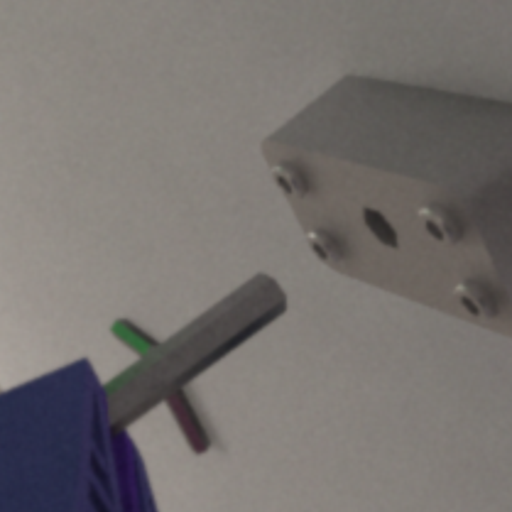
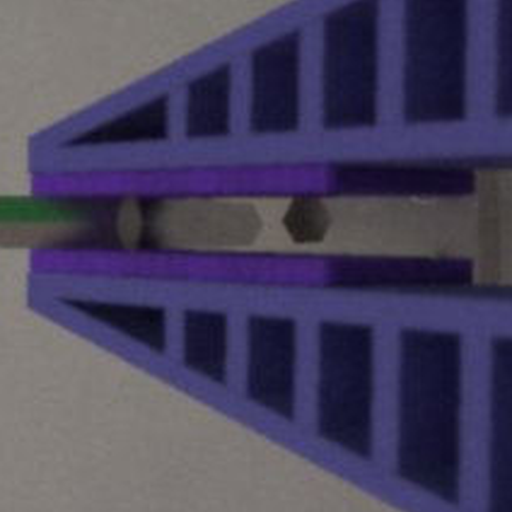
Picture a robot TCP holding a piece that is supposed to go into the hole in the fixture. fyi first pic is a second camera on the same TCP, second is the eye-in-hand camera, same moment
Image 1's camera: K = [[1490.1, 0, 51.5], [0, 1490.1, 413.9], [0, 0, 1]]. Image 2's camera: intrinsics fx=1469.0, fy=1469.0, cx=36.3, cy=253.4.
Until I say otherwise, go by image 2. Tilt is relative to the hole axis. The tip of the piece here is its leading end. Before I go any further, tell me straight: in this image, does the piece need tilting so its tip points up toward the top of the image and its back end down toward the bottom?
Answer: Yes
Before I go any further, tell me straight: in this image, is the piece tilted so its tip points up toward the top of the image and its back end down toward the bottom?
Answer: No
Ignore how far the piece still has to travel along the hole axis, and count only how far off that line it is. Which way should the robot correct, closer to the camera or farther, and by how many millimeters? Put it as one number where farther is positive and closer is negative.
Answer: -3.5 mm
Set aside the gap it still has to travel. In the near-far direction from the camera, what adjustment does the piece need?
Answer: Move it nearer the camera.
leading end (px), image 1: (275, 289)
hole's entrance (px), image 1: (380, 227)
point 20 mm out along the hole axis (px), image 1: (253, 332)
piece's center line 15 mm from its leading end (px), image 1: (175, 362)
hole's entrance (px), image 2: (307, 220)
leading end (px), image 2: (241, 224)
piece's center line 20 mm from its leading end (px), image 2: (174, 223)
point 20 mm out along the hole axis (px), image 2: (253, 230)
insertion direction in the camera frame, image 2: [0.45, -0.08, 0.89]
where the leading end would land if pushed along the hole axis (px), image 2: (278, 218)
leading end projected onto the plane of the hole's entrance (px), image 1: (361, 219)
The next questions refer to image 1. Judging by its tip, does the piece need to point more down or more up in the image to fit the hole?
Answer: up
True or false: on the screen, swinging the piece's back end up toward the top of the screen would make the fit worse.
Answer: True
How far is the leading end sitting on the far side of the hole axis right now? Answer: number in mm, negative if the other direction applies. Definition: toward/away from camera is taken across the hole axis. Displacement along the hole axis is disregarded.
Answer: 2.9
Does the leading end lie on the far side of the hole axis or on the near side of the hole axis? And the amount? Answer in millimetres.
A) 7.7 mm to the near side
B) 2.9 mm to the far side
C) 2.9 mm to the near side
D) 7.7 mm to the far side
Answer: B
